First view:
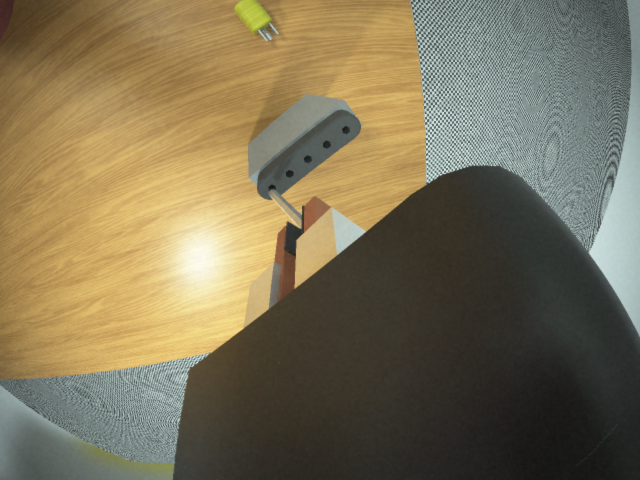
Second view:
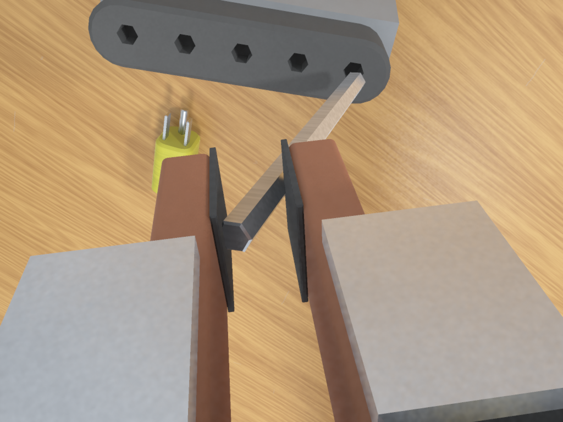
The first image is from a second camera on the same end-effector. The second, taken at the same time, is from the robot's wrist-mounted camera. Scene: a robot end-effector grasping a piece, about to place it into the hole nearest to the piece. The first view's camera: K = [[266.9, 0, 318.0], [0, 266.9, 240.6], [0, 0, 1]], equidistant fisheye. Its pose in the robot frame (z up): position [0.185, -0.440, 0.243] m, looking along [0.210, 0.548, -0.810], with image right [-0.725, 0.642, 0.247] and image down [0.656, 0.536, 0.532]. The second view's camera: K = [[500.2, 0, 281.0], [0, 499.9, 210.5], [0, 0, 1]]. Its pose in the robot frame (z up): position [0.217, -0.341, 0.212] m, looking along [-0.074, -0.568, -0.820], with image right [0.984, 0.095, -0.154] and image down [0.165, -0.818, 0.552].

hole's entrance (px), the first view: (272, 188)
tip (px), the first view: (272, 192)
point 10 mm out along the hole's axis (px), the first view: (272, 195)
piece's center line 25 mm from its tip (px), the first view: (283, 204)
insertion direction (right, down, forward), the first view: [-0.16, -0.60, 0.78]
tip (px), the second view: (355, 81)
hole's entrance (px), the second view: (353, 71)
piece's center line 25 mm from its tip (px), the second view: (330, 113)
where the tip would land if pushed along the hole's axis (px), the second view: (353, 71)
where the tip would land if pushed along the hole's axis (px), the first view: (272, 188)

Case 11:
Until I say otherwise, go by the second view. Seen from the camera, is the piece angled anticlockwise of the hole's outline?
Yes

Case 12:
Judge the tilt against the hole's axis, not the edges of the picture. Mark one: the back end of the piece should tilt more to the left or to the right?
right

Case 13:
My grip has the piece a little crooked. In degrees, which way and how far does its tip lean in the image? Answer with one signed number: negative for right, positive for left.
-16°

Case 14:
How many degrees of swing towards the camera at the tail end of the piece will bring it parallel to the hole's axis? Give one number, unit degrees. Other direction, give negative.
-8

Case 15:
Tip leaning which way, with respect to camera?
Away from the camera.
